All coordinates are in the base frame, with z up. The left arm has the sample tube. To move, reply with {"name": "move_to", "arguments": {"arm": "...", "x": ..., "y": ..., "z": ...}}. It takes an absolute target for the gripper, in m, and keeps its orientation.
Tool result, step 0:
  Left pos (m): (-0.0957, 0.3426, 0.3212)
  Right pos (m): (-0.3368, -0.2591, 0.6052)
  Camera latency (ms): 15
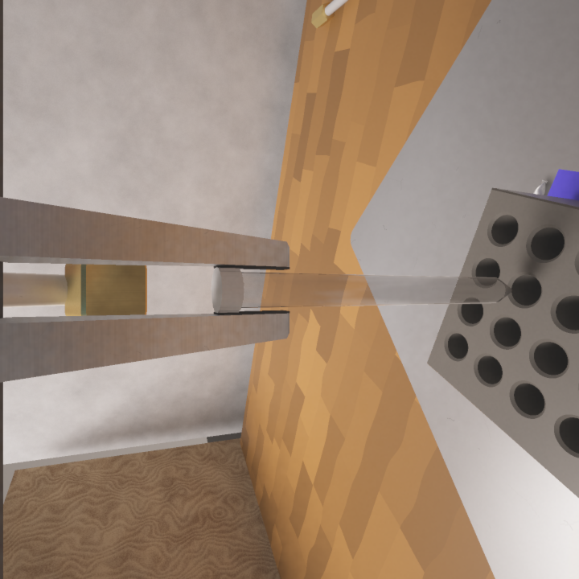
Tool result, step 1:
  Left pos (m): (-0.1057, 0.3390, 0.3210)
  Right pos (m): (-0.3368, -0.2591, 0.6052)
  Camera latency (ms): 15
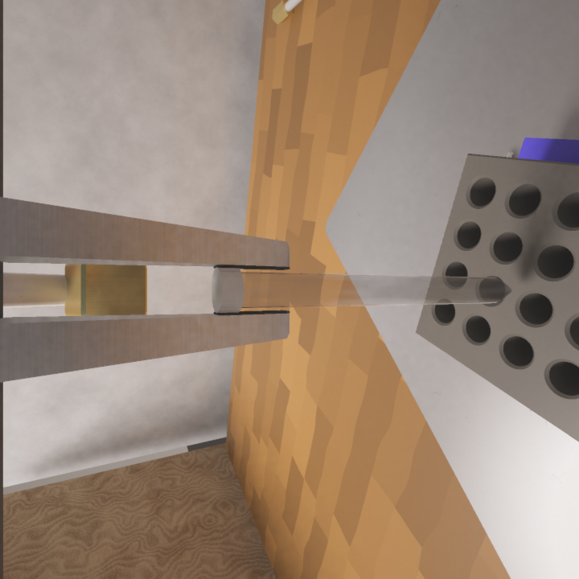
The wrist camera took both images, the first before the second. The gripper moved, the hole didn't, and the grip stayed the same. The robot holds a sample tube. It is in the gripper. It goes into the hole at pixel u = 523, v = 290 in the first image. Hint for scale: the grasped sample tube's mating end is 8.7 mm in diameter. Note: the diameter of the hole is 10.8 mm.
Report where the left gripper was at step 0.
(-0.0957, 0.3426, 0.3212)
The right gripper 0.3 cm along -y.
{"name": "move_to", "arguments": {"arm": "right", "x": -0.3368, "y": -0.2621, "z": 0.6052}}
